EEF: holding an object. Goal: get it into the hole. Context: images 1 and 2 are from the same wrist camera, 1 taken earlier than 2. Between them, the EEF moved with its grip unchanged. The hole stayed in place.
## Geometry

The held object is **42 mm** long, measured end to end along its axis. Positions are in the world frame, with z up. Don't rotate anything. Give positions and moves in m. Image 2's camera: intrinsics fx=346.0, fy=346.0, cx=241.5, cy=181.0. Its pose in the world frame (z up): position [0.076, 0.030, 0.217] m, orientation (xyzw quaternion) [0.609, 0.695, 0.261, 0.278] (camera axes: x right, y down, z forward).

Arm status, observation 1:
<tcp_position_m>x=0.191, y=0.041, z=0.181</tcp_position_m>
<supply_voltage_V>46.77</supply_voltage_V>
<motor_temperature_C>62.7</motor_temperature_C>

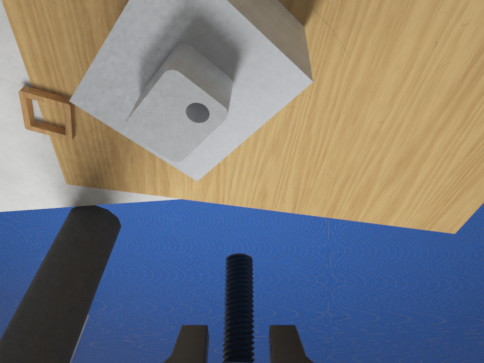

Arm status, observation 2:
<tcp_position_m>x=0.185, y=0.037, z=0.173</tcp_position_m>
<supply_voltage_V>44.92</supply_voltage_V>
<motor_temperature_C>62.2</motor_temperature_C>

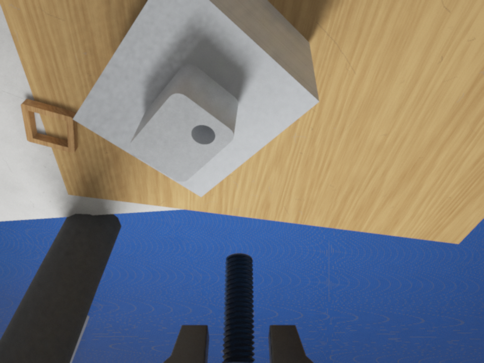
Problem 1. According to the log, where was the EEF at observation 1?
x=0.191, y=0.041, z=0.181

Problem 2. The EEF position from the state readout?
x=0.185, y=0.037, z=0.173

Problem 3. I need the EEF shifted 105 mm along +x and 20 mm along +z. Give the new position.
x=0.290, y=0.037, z=0.193
